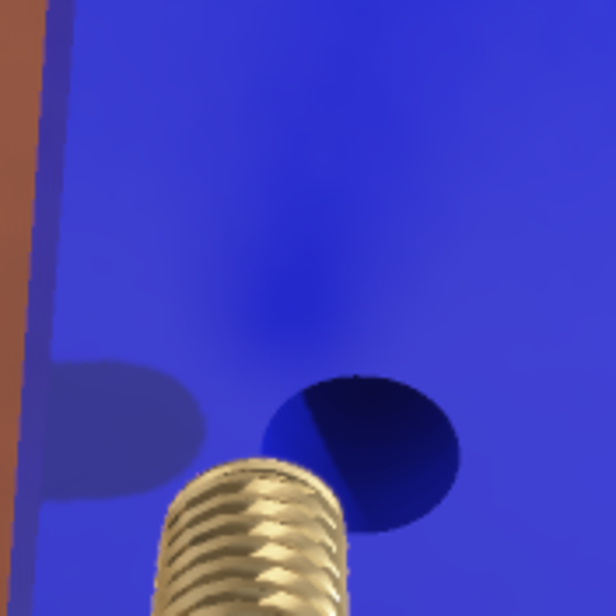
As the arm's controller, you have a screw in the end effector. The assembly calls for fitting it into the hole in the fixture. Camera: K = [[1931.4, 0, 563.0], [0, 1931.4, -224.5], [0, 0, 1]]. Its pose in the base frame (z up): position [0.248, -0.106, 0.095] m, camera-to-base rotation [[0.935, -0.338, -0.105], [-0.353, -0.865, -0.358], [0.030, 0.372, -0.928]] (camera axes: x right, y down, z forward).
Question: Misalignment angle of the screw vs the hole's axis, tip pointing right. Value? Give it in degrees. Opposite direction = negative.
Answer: -4
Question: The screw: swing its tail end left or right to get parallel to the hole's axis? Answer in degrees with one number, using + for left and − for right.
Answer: 4
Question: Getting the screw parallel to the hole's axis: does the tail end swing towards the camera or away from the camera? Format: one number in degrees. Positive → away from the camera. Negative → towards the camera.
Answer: 3
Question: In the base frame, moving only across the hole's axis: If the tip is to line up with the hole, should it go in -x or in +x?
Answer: +x
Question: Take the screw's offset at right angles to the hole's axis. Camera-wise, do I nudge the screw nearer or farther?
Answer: farther
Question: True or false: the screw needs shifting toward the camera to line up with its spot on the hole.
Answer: False
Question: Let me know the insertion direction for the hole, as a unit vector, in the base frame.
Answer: [0.00, 0.00, -1.00]
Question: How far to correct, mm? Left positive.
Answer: -4 mm
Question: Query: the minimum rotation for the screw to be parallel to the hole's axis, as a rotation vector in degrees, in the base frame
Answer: [1, -5, 0]
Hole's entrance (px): (360, 456)
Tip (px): (254, 528)
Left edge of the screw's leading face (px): (163, 524)
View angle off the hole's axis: 41°
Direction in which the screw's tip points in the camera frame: [-0.11, -0.32, 0.94]
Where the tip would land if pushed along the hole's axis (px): (272, 416)
